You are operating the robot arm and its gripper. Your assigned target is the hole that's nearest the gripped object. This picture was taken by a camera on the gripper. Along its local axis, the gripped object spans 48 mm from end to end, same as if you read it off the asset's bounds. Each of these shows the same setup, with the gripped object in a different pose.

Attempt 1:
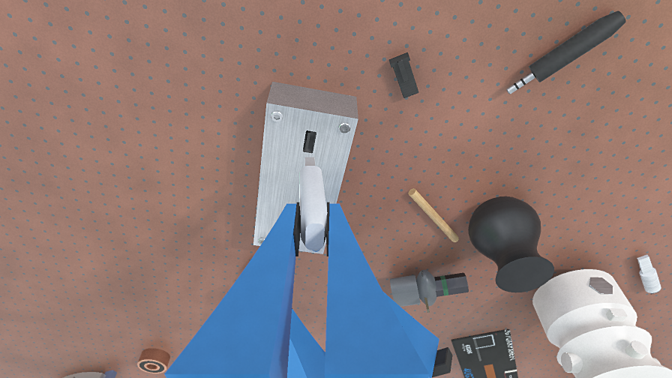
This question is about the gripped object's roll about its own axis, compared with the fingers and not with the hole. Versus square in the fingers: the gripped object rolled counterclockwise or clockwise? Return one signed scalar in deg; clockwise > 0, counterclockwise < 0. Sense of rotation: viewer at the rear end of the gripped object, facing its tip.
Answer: 4
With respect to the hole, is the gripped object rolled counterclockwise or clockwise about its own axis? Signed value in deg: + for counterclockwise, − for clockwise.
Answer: 7
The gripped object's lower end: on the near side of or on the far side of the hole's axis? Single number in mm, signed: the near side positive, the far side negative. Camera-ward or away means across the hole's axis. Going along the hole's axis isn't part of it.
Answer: 1.3
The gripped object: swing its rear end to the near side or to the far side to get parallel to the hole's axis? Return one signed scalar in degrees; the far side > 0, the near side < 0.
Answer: 7
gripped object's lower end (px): (309, 168)
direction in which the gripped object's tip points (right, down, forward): [-0.10, -0.55, 0.83]

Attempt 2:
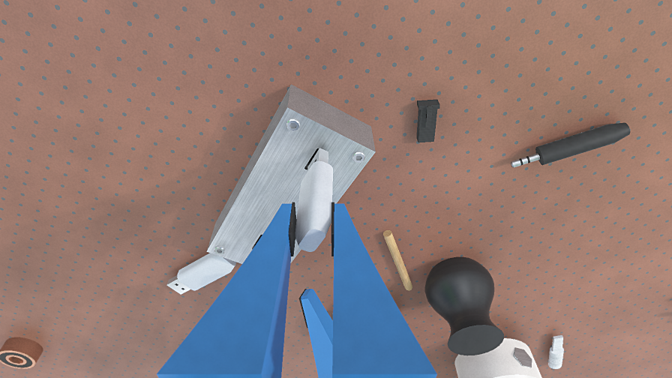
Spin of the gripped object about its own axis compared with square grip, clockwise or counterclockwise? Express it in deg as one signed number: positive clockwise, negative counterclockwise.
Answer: 28
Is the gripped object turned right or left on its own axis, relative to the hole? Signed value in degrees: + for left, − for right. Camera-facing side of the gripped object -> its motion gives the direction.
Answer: 2
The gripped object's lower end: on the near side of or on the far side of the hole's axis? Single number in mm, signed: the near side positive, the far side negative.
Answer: 2.2
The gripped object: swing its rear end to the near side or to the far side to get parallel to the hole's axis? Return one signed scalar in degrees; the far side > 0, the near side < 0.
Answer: -2
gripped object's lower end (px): (318, 159)
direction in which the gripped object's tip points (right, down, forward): [0.01, -0.66, 0.75]

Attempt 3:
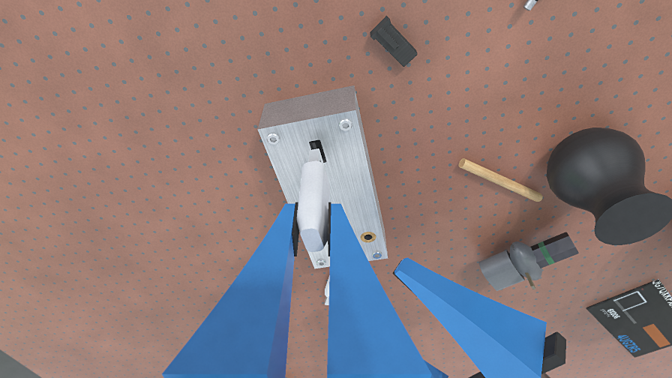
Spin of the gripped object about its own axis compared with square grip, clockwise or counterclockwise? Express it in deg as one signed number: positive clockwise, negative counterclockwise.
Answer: -13
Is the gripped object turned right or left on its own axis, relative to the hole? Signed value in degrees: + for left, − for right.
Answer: 0
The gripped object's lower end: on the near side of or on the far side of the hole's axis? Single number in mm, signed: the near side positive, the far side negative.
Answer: -0.1
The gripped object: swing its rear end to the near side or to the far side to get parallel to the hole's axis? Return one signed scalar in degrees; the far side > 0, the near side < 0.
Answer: 0
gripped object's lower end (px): (317, 160)
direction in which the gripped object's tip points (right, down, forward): [0.00, -0.65, 0.76]

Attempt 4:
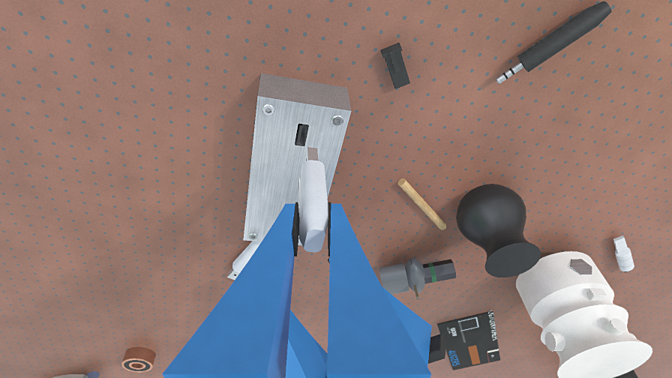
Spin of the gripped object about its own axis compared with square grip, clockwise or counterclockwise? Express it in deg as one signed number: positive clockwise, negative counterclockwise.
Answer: 12
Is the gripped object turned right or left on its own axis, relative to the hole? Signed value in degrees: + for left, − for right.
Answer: 1
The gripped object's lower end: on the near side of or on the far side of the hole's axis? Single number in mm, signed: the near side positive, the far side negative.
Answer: 2.9
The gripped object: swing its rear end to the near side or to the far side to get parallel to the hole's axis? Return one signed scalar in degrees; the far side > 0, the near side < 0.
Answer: 0
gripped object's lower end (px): (310, 158)
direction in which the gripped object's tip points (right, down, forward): [-0.08, -0.67, 0.74]

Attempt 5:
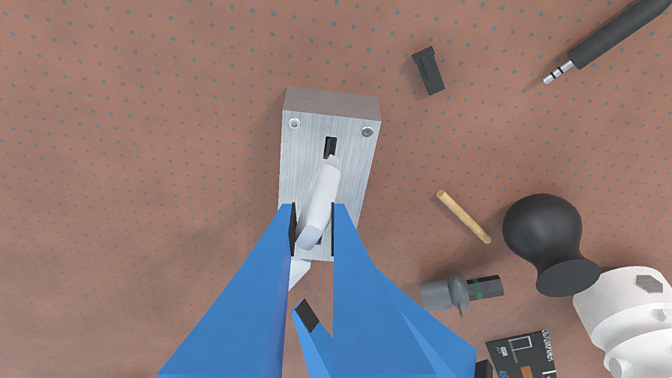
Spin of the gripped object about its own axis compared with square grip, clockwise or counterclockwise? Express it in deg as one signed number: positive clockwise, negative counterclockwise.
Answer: 27
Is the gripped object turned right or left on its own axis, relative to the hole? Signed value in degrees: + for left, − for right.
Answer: -19
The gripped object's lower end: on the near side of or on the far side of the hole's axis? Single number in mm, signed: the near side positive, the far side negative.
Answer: -1.9
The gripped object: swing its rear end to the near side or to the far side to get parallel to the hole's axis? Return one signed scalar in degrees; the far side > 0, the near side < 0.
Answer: 5
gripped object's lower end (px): (329, 165)
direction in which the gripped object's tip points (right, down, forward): [0.13, -0.58, 0.81]

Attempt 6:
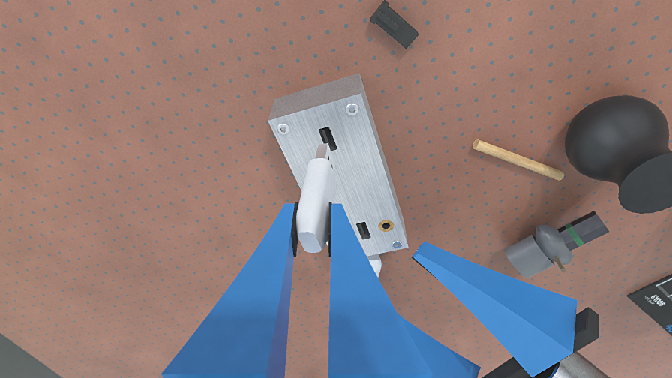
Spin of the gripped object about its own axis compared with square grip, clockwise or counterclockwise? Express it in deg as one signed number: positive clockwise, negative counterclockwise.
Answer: -15
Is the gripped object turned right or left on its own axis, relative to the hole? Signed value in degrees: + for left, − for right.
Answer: -4
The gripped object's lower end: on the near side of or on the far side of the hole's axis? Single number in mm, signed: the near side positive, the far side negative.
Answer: 0.2
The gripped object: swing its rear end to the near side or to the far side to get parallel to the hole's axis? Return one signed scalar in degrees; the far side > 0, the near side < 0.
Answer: -8
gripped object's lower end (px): (326, 154)
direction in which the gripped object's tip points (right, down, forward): [0.11, -0.72, 0.69]

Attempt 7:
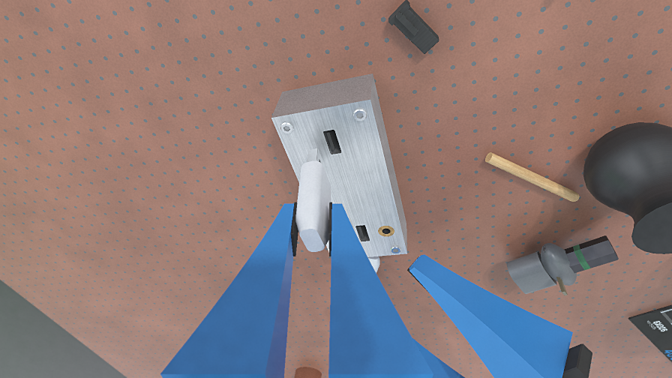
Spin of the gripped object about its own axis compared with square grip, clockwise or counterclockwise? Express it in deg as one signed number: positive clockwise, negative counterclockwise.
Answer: -17
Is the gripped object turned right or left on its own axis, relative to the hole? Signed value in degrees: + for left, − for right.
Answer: 2
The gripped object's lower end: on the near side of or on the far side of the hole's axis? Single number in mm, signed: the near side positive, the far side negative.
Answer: -6.8
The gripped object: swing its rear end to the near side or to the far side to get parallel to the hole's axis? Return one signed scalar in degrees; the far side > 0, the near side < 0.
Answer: 3
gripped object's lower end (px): (317, 159)
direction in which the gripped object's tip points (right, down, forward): [0.00, -0.65, 0.76]

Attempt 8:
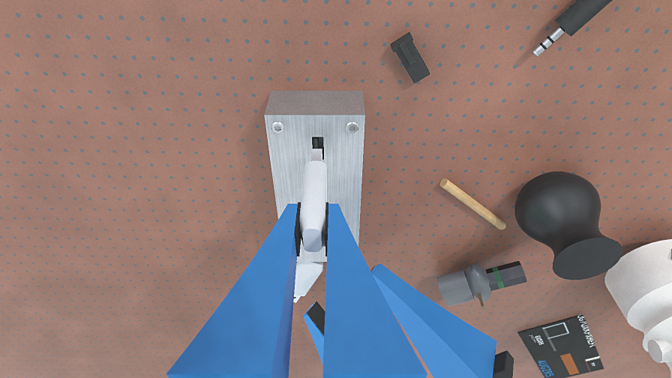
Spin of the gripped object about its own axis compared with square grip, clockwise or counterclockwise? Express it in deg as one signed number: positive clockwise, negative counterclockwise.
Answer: 0
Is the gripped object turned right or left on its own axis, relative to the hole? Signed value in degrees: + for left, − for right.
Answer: 0
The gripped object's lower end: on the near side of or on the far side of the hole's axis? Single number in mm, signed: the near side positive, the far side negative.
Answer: 0.0
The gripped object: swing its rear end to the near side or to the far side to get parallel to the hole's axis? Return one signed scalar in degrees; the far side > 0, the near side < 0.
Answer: 0
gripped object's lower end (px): (317, 159)
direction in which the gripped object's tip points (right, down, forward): [0.00, -0.65, 0.76]
